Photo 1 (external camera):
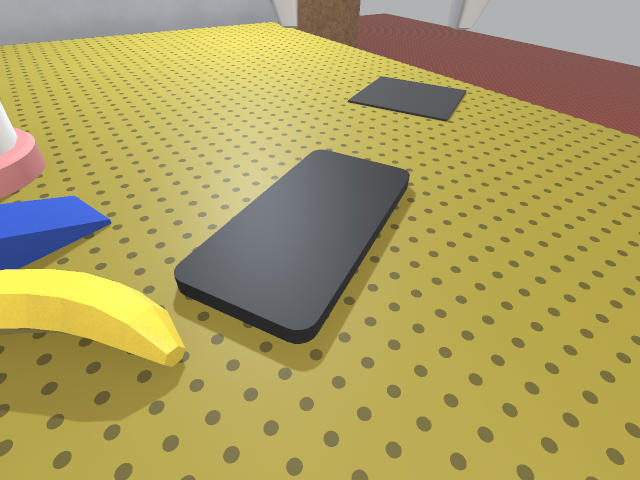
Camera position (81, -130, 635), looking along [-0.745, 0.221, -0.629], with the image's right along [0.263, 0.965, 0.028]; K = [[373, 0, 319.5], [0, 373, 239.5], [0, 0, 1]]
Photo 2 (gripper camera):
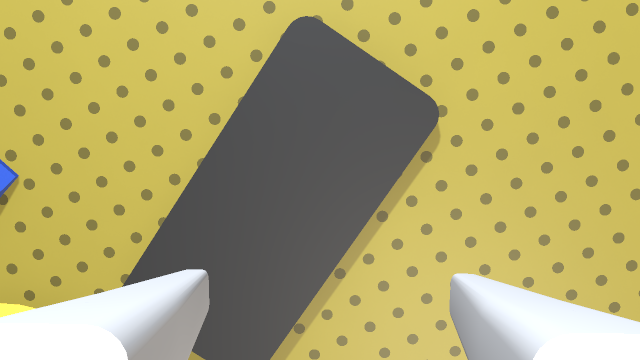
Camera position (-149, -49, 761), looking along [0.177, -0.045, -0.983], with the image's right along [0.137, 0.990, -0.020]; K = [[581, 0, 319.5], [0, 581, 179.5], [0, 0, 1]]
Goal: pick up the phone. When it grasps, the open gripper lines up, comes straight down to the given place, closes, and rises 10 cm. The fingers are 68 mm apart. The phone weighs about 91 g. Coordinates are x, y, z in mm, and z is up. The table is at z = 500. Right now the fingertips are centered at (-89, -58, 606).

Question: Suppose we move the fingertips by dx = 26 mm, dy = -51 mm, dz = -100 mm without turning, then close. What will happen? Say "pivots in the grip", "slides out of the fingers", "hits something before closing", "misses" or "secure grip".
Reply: hits something before closing
